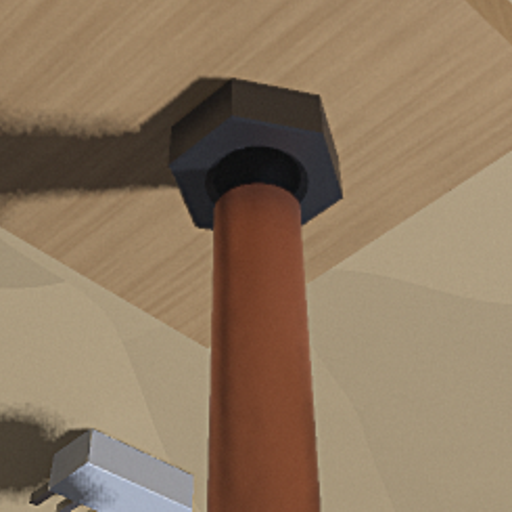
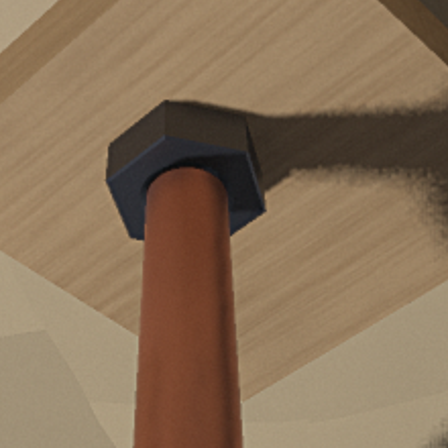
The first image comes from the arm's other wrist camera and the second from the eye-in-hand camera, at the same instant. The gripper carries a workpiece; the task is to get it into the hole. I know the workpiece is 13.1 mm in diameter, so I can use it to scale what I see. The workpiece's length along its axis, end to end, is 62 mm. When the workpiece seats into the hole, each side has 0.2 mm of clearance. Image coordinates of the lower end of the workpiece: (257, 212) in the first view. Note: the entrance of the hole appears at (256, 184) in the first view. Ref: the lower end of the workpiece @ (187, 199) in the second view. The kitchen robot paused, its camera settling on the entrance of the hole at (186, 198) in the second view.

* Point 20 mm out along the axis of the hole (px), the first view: (258, 292)
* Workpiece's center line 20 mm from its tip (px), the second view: (187, 298)
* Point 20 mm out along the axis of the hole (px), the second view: (188, 299)
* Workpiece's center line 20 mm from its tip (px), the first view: (259, 331)
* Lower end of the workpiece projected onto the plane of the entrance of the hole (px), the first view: (257, 197)
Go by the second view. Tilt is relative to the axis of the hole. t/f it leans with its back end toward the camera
true
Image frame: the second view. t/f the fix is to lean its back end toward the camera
false
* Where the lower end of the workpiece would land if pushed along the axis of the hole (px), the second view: (186, 185)
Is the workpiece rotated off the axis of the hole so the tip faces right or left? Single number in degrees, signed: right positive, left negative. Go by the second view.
0
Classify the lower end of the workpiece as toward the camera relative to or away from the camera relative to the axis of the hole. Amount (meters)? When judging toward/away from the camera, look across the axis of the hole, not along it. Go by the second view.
Toward, 0.003 m
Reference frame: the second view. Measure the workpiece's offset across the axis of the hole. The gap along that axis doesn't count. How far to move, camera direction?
3 mm away from the camera.
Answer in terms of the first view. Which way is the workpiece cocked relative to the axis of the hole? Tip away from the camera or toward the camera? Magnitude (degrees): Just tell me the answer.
Toward, 4°
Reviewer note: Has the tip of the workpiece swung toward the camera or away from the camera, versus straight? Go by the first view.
The tip has swung 4° toward the camera.
